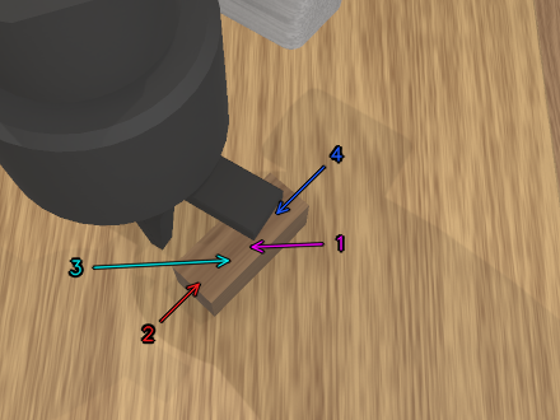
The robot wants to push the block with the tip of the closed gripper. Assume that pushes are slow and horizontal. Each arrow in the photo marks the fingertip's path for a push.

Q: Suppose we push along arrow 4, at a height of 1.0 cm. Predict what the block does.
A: It slides along with almost no turn.
